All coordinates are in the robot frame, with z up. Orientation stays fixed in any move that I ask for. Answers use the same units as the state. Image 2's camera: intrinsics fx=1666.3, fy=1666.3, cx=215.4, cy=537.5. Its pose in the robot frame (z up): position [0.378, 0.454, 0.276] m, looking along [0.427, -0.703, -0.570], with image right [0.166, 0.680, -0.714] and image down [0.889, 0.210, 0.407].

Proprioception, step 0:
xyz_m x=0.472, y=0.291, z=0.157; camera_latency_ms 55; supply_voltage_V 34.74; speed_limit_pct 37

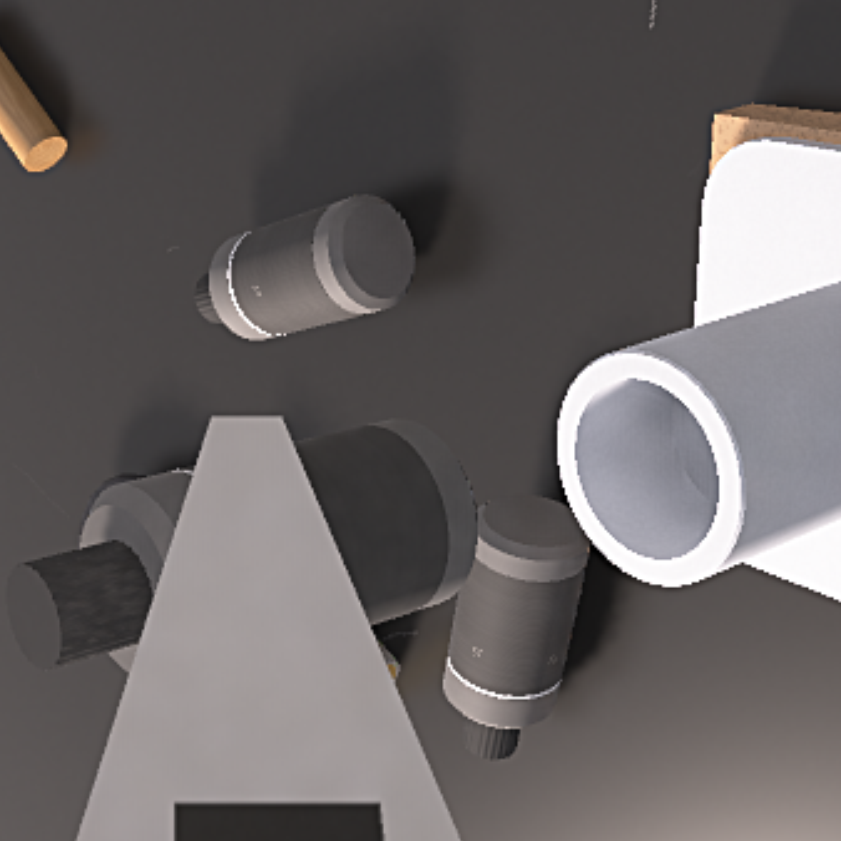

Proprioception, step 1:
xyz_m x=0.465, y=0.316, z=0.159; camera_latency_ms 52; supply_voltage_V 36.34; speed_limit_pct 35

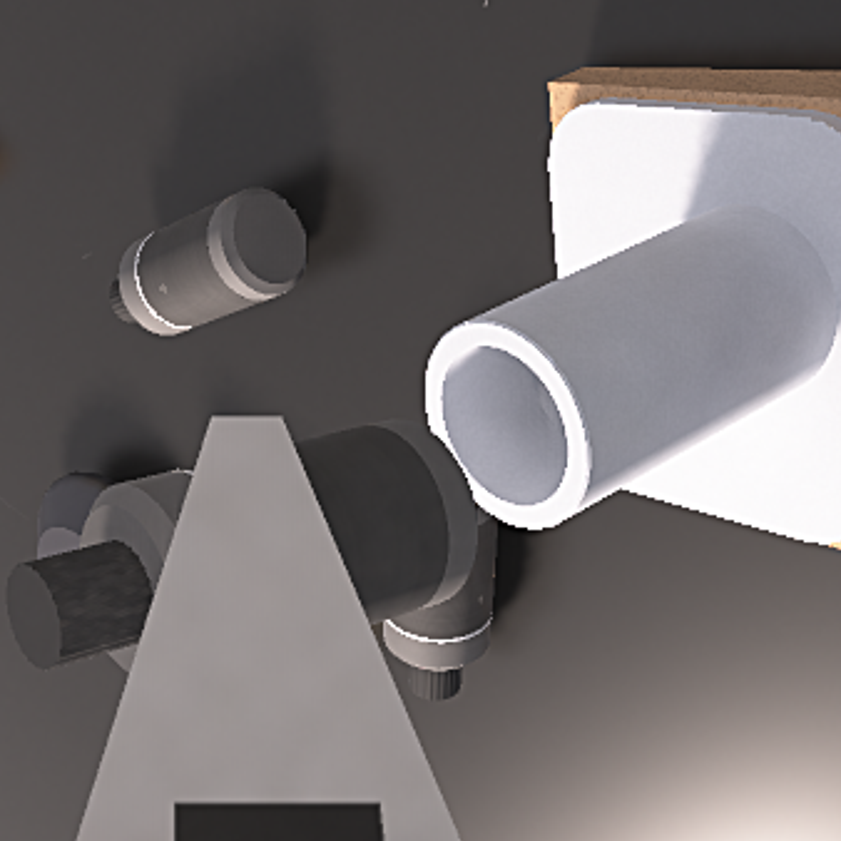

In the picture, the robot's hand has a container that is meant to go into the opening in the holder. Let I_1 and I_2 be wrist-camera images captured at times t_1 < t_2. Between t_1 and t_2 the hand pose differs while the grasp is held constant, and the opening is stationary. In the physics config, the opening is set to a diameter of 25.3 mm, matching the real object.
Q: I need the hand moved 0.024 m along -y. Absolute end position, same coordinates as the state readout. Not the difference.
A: x=0.465, y=0.292, z=0.159
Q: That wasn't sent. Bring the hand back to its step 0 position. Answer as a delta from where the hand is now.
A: x=0.007, y=-0.025, z=-0.002
